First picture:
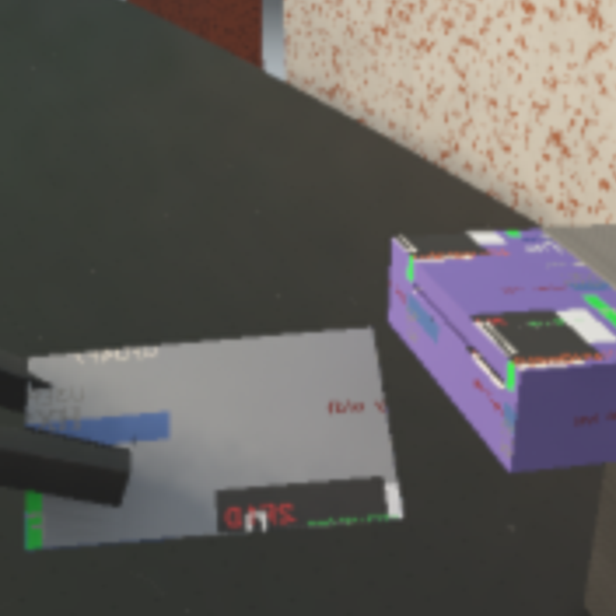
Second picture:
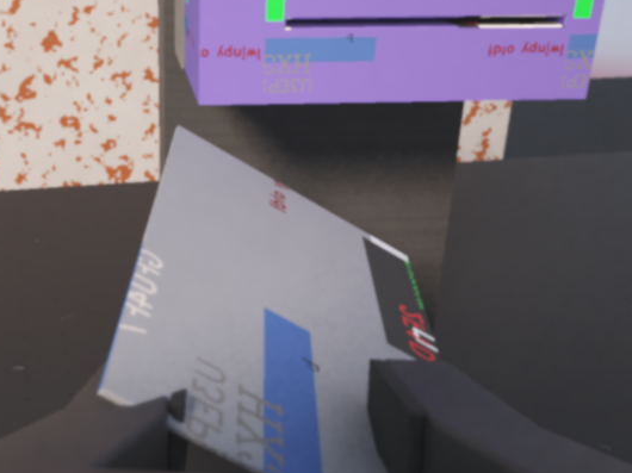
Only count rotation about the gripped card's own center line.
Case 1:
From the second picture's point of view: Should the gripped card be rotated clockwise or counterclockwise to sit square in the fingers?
Counterclockwise
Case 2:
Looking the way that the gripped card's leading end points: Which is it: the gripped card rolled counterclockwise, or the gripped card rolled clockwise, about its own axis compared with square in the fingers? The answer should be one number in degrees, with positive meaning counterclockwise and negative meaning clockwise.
-29
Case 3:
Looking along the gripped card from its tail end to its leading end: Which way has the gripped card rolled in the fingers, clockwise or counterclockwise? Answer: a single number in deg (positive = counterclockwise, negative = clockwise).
-29
